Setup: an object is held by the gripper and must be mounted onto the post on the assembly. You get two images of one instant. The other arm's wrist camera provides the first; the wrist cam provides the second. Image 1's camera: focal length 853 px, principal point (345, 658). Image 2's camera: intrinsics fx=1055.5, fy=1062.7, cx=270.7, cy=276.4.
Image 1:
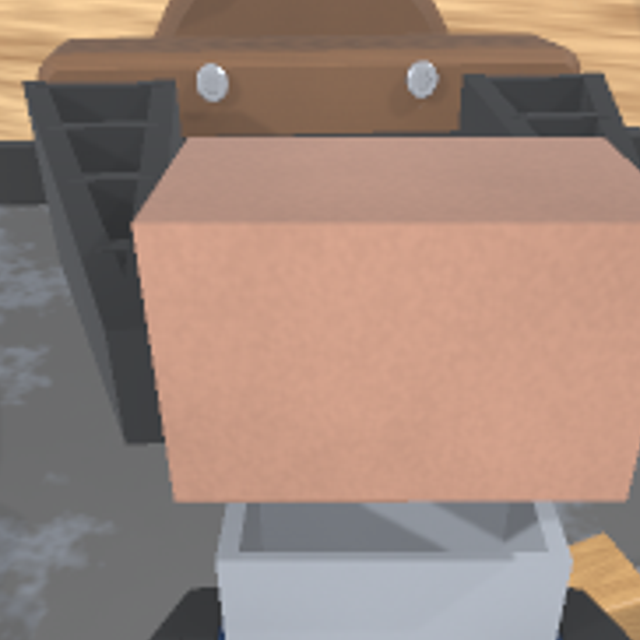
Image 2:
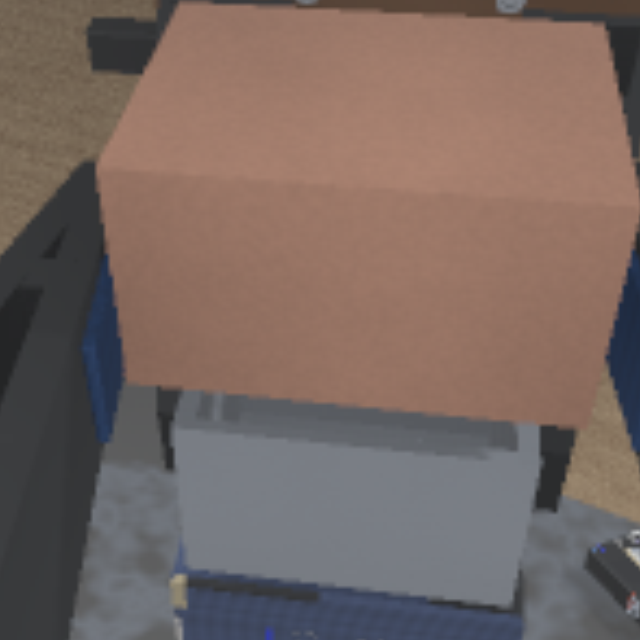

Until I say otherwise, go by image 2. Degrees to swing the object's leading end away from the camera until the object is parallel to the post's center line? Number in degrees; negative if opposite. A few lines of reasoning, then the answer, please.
If it were straight, the object would be seen about 50° from end-on
It's seen about 50° from end-on
Its rear end leans 50 - 50 = 0°
Final answer: 0

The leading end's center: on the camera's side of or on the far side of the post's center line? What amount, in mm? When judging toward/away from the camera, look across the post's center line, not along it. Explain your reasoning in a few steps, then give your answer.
Image 2: leading end at (364, 299), post at (362, 357)
Image 1: leading end at (393, 427), post at (389, 496)
Let g be the gap along the axis, d the offset away from image 2's camera, and s the offset to the right in image 2
s ≈ -0.1 mm
In image 2 it looks 5.7 mm out along the axis: 0.73 g + 0.68 d = 5.7
In image 1 it looks 7.0 mm out along the axis: 0.86 g - 0.51 d - 0.06 s = 7.0
Solving: g = 8.0 mm, d = -0.2 mm
Final answer: 0.2 mm to the camera's side

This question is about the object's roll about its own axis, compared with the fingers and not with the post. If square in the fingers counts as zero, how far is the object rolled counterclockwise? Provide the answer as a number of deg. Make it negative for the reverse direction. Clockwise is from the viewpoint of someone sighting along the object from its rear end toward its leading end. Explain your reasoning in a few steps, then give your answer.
Across its leading end, its midline runs from (164, 281) to (574, 317)
Square in the fingers, that would run from (159, 297) to (571, 301)
So it's rolled about 7° clockwise
Final answer: -7
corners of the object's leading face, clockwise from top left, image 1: (213, 368), (562, 367), (625, 503), (174, 503)
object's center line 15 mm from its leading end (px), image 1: (399, 274)
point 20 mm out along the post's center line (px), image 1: (396, 309)
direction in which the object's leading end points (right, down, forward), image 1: [0.00, 0.75, 0.66]
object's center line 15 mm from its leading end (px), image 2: (371, 170)
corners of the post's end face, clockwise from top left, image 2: (218, 270), (531, 296), (541, 465), (170, 427)
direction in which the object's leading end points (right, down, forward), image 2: [0.02, 0.78, 0.63]
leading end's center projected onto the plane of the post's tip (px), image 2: (361, 358)
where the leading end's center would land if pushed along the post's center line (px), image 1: (390, 495)

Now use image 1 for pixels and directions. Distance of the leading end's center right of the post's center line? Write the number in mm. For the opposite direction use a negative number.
0.1

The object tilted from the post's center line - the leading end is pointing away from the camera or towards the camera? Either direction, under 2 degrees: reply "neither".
neither
